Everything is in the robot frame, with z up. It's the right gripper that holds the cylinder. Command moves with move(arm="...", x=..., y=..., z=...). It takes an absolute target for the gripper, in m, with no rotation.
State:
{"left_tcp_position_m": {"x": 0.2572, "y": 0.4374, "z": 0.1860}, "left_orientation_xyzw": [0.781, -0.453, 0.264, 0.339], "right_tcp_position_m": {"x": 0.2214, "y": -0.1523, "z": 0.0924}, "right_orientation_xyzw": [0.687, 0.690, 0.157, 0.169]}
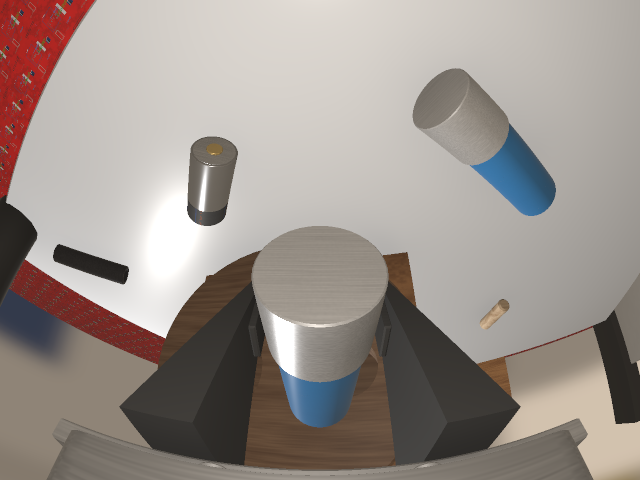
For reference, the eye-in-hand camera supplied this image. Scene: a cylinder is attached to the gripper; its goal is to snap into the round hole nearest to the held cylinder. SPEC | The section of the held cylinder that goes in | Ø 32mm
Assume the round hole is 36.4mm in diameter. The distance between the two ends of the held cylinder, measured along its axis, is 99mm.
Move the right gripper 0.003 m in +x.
move(arm="right", x=0.2244, y=-0.1523, z=0.0924)
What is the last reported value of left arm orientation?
[0.781, -0.453, 0.264, 0.339]
